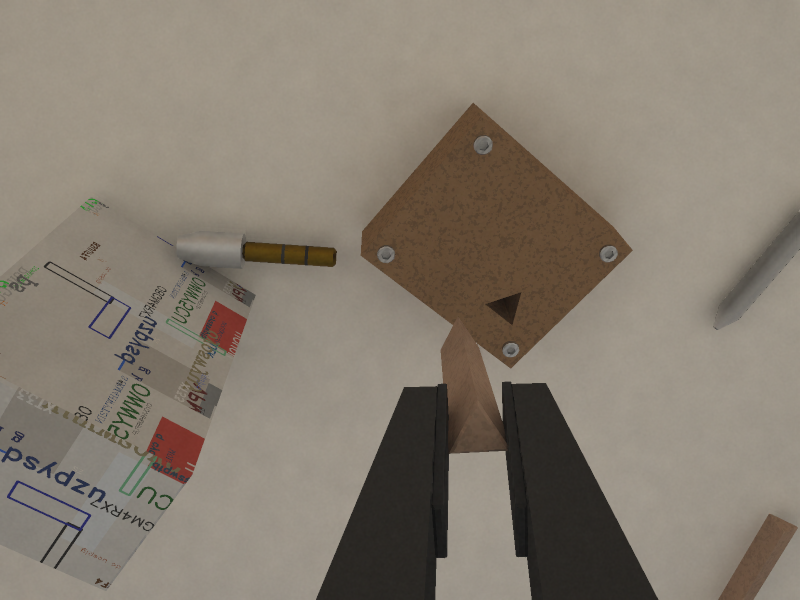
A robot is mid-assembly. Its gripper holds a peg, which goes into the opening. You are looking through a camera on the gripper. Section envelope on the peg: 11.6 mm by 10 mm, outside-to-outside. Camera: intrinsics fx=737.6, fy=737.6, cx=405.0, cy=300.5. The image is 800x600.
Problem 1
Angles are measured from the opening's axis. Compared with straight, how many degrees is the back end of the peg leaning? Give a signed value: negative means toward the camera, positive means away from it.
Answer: -17°
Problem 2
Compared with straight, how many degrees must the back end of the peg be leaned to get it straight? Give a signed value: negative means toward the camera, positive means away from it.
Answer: +17°
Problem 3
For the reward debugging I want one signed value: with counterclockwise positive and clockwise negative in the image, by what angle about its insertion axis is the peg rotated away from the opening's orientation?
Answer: 44°
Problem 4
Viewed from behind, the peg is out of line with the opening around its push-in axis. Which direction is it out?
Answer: Counterclockwise
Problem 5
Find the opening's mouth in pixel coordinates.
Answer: (506, 307)
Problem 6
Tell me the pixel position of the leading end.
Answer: (459, 337)
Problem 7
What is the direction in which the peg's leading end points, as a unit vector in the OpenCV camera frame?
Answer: [0.03, -0.16, 0.99]
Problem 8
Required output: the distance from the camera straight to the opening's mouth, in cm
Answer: 23.5 cm
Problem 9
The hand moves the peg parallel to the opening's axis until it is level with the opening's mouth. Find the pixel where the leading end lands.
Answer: (454, 315)
